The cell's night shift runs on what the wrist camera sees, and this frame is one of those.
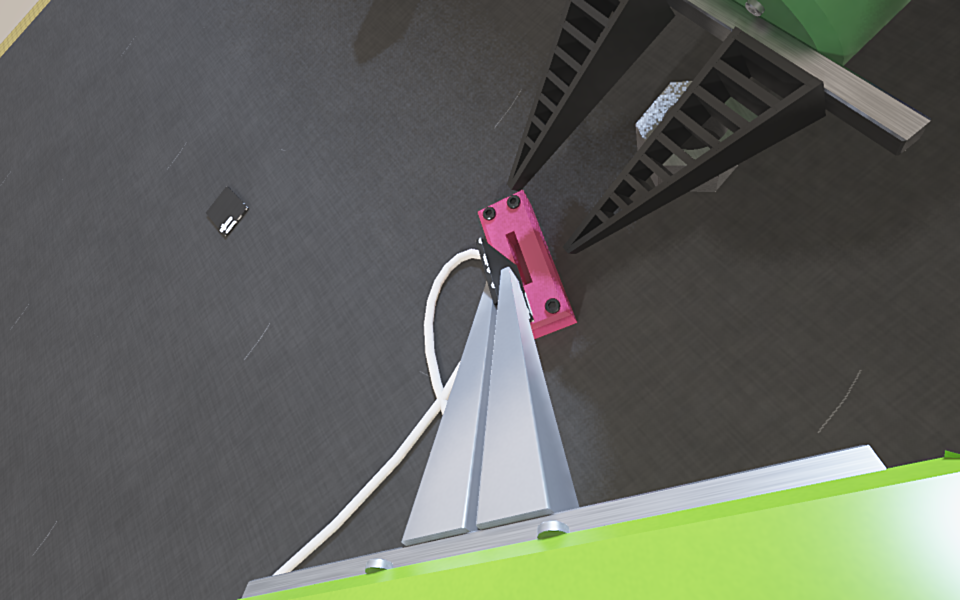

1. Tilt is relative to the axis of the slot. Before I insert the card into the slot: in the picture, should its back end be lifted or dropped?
Lifted
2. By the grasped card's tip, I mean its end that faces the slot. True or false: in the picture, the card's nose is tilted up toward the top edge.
True
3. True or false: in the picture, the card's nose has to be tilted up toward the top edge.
False
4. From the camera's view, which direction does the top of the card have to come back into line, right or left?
Right
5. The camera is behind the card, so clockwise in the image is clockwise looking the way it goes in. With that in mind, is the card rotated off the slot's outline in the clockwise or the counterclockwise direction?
It's rotated off in the clockwise direction.
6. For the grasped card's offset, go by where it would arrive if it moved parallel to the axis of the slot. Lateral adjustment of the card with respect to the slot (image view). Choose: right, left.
Left
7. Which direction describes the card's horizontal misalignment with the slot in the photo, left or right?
Right
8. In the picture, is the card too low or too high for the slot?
It's too low in the picture.
